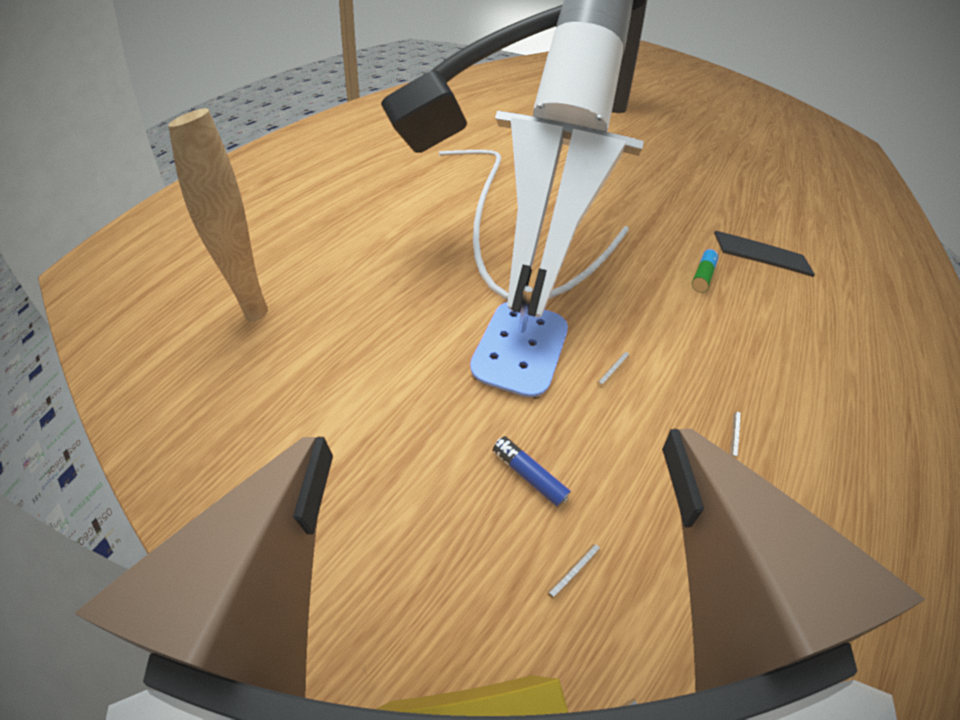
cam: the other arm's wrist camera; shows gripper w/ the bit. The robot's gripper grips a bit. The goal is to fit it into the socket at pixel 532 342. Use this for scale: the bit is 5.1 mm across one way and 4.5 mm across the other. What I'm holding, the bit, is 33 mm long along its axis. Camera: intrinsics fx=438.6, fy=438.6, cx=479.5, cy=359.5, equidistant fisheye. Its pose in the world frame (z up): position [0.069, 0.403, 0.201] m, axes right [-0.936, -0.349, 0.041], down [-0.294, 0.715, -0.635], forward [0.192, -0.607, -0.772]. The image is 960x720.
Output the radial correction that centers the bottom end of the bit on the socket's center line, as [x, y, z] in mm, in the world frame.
[-7.8, 0.8, 0.0]

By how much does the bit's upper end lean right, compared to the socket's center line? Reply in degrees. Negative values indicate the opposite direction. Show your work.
Tip at (521, 330)
30 mm back along its center line: (527, 292)
If it were straight, that would be at (527, 292)
The difference has a component of 0.0 px left
At about 1.83 px/mm, that's 0.0 / 1.83 = 0.0 mm
Its upper end leans asin(0.0 / 30) = 0° that way
Answer: 0

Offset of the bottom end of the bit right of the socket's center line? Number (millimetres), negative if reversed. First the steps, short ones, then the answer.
Tip at (521, 330), socket at (532, 342)
Gap along the axis ≈ 6.9 mm
Pushed straight in, it lands at (520, 337)
Its miss has a component of 12.4 px left
Scale that way ≈ 1.65 px/mm
Offset = 12.4 / 1.65 = 7.5 mm
Answer: -7.5

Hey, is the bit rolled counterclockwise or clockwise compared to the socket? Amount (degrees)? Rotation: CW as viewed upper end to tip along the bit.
Can't tell exactly from this view: somewhere between 28° clockwise and 10° counterclockwise. A closer look or another angle would help.

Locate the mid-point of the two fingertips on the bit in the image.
(524, 313)

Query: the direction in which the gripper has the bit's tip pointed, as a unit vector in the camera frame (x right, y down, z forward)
[-0.04, 0.63, 0.77]
